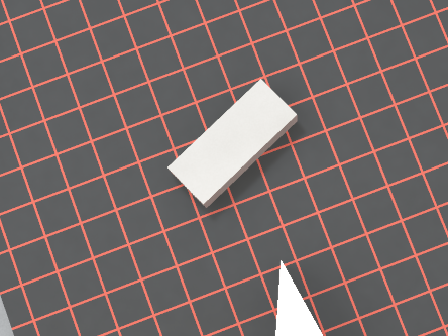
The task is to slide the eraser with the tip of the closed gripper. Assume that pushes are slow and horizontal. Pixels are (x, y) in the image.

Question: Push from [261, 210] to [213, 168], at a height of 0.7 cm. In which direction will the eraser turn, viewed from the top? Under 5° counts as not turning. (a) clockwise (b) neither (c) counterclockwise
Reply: a
